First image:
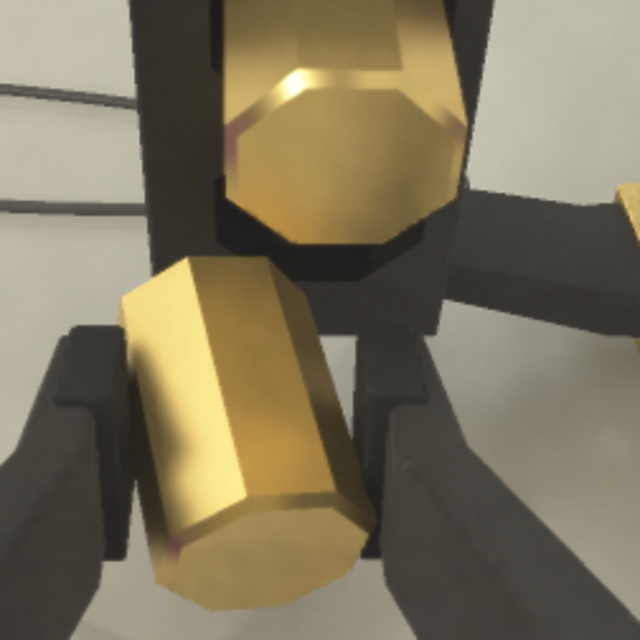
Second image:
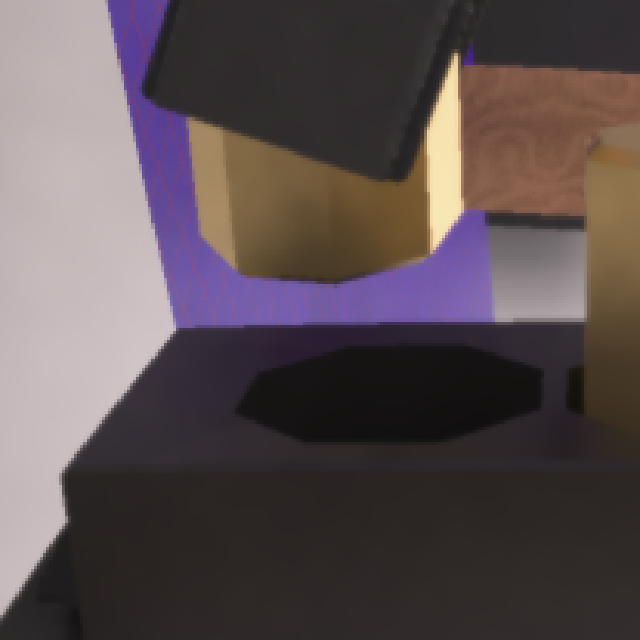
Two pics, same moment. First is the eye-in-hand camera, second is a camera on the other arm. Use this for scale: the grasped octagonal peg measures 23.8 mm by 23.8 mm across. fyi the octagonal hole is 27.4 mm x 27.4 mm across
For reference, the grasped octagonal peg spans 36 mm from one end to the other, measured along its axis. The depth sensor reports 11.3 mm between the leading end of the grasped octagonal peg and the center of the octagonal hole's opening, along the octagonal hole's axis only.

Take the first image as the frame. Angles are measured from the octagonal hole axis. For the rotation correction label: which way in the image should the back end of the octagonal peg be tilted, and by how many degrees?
Left, 12°

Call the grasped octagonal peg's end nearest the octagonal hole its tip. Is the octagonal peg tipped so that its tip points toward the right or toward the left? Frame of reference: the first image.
Its tip points toward the left.

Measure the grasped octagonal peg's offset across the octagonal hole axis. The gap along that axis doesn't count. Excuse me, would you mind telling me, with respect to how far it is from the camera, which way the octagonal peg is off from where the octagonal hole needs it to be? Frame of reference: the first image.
Too far from the camera
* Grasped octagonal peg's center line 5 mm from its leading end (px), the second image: [328, 187]
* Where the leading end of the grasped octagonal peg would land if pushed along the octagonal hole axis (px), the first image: [207, 250]
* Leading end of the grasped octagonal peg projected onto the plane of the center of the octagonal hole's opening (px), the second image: [337, 343]
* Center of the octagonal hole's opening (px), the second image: [392, 389]
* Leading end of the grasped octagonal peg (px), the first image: [206, 315]
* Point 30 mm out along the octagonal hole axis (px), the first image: [333, 400]

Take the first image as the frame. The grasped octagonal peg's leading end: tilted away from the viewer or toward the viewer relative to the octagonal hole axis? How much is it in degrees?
0°
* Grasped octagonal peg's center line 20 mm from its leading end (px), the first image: [238, 442]
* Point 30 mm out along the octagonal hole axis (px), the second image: [379, 61]
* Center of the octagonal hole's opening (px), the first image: [321, 211]
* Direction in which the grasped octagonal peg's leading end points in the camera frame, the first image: [-0.20, -0.80, 0.57]
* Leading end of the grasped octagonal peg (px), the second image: [331, 233]

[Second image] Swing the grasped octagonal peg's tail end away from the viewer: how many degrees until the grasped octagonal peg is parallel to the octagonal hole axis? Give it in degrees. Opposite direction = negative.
12

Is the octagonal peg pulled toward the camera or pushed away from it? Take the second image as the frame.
pushed
